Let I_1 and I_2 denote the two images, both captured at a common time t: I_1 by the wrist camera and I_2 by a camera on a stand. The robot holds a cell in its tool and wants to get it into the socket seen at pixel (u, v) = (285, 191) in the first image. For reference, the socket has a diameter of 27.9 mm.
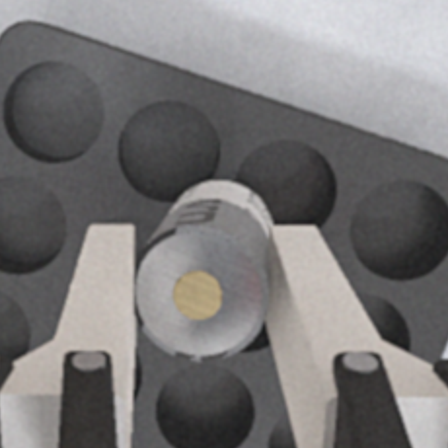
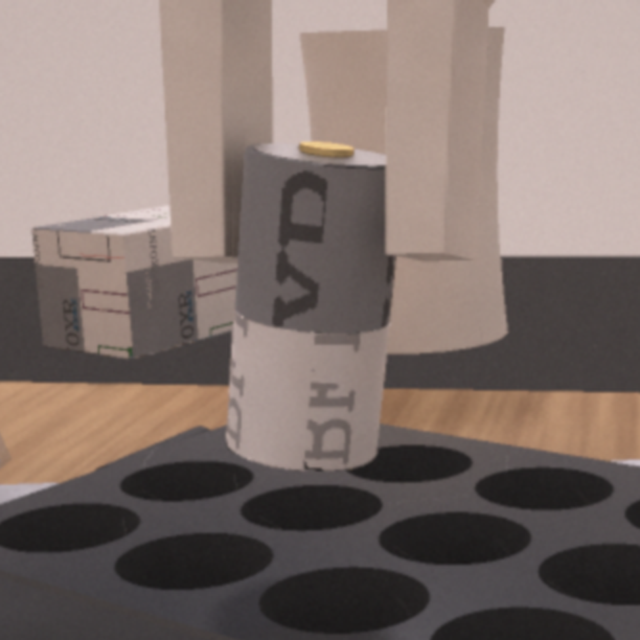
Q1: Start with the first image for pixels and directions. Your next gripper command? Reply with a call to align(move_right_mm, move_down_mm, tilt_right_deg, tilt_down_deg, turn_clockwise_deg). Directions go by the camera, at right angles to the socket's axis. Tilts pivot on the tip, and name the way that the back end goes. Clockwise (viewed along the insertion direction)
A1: align(18.5, -7.0, 8, 0, 0)

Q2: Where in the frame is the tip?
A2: [219, 232]

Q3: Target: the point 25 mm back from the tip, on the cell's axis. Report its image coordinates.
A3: [210, 258]

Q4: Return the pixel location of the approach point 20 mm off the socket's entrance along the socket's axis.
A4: [296, 205]

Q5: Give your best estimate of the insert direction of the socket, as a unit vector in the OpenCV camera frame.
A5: [0.06, -0.11, 0.99]

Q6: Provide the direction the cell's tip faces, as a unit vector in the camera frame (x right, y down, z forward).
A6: [0.19, -0.11, 0.98]

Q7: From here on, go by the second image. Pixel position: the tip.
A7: [301, 446]

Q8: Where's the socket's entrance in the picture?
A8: [194, 559]

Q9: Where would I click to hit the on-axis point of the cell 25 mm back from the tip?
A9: [313, 305]

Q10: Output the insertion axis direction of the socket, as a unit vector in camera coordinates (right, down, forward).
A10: [0.03, 0.96, 0.29]

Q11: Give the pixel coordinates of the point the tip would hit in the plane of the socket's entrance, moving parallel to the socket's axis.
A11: [306, 554]

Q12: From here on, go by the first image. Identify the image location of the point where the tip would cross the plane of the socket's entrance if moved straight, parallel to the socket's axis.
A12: [216, 215]
